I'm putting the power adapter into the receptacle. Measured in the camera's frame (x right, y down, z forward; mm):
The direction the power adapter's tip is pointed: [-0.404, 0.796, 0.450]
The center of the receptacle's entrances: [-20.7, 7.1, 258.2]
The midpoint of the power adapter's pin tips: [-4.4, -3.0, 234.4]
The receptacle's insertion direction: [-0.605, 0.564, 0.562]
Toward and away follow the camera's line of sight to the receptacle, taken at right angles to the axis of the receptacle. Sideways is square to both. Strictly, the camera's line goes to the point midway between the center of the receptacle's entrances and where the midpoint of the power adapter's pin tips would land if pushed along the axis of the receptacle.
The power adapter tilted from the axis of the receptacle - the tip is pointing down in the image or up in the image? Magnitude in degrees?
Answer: down, 18 degrees

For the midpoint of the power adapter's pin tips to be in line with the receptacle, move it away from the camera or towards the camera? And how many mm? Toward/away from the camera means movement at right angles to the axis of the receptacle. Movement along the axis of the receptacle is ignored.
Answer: away, 9 mm

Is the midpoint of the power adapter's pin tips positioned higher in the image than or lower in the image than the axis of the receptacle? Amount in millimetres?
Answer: lower, 3 mm
